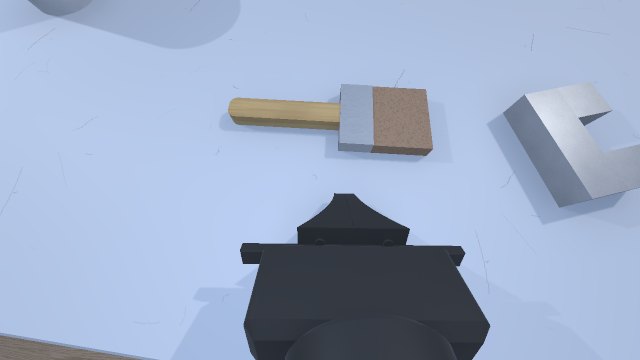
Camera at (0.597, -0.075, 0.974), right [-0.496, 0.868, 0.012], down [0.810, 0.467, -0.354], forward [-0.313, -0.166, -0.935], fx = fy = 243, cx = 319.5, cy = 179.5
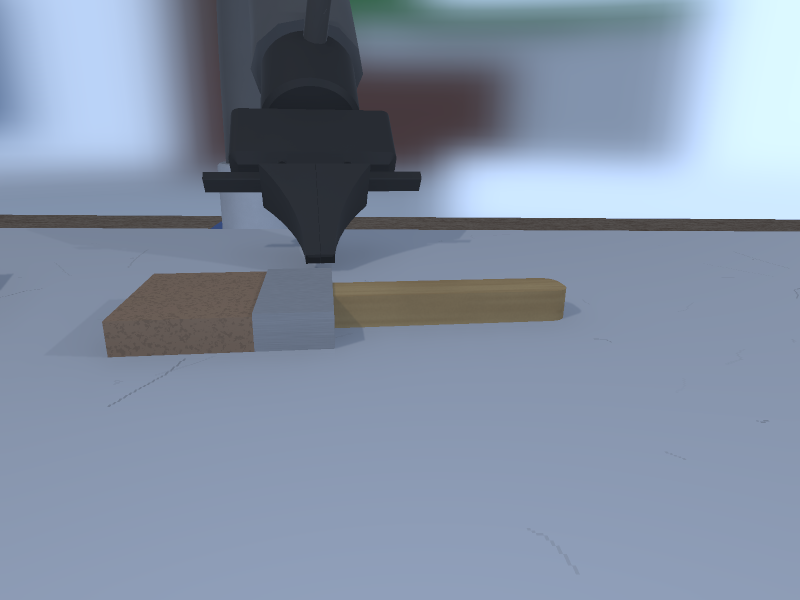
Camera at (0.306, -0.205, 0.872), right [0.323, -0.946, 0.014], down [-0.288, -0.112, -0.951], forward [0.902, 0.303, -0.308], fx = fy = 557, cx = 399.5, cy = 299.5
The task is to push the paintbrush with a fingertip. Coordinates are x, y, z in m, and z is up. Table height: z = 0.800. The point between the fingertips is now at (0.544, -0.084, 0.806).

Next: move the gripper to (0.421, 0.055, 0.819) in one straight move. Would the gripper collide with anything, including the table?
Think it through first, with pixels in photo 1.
Path of the gripper's tip: (343, 196) to (589, 142)
Height above the table: 0.006 m to 0.019 m
After 0.148 m, a finger hits the U-shaped steel block at (553, 149).
Answer: Yes.

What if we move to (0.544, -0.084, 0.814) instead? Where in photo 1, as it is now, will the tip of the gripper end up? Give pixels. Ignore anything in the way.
(344, 193)

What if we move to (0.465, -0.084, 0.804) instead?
(387, 118)
